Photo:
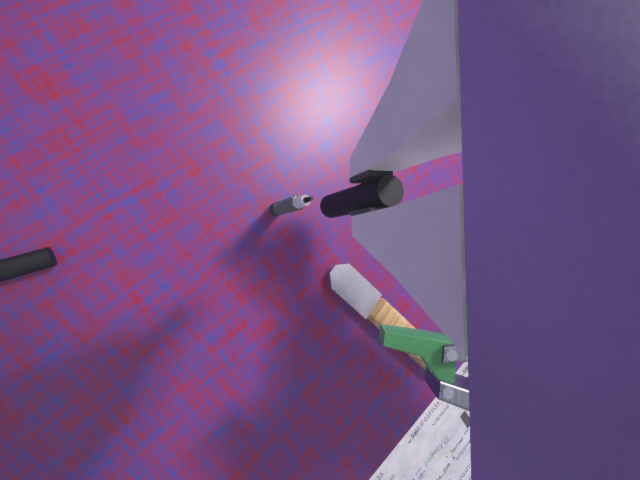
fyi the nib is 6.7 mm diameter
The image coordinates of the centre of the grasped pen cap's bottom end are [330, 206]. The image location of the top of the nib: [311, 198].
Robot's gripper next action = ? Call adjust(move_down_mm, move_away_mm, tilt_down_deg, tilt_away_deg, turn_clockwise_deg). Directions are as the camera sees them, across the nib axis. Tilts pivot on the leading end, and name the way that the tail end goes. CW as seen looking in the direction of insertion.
adjust(-6.2, 4.1, 1, 1, 0)
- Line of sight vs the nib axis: 25.1°
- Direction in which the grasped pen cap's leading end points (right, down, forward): [-0.41, 0.02, 0.91]
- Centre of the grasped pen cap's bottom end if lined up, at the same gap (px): [334, 191]
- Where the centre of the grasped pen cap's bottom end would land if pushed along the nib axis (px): [307, 211]
